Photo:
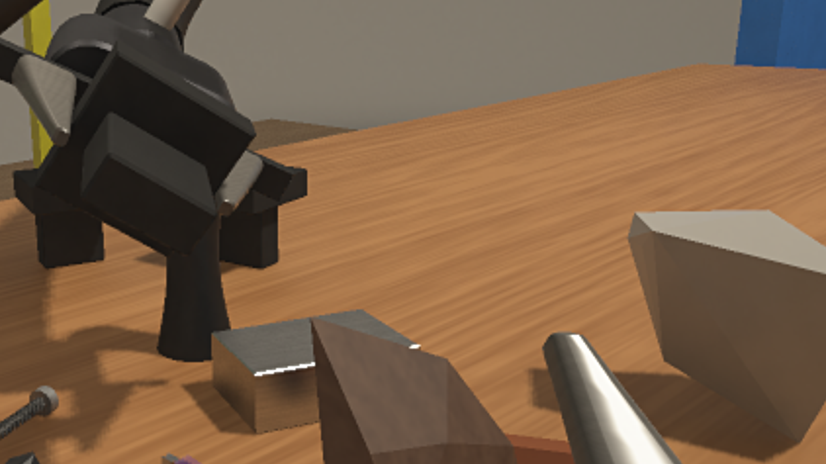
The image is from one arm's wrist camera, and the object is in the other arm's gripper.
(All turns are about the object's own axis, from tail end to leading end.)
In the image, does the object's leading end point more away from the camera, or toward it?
toward

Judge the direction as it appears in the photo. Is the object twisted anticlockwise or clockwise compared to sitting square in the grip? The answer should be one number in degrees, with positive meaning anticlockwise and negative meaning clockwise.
-7

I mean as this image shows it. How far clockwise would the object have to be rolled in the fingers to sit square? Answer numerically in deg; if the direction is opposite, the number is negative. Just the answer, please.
-7

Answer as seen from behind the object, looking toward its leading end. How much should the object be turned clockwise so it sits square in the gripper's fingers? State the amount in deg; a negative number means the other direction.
+7

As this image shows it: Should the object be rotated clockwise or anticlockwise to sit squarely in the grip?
anticlockwise
